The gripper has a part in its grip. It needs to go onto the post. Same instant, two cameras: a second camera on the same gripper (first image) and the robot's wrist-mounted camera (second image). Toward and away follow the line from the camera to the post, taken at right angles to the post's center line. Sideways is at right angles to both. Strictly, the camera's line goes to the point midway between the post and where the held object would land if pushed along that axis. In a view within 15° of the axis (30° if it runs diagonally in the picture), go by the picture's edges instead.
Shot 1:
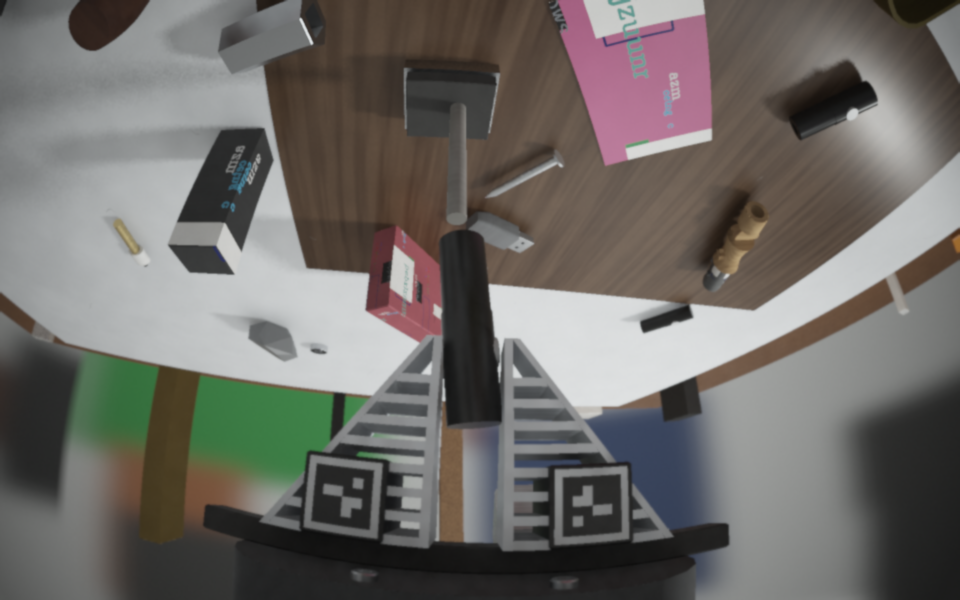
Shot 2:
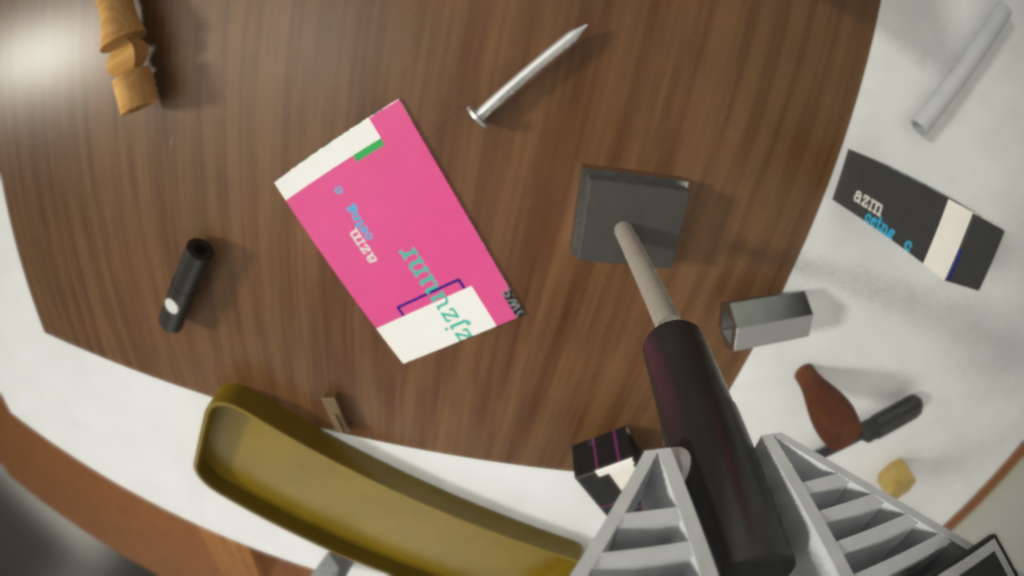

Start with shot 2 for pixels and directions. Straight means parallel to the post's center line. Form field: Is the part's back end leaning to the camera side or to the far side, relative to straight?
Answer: The back end leans 3° to the camera side.

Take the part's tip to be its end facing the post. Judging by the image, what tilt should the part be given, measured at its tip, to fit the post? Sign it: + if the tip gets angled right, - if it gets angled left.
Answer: -2°

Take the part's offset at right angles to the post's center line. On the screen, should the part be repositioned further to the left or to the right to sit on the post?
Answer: It should be repositioned further to the right.

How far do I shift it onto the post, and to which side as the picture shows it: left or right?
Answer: 0.9 mm to the right

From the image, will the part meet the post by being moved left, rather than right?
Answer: No

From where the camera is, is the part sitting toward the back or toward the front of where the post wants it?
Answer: front

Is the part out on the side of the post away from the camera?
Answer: No

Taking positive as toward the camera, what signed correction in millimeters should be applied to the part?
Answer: -1.1 mm
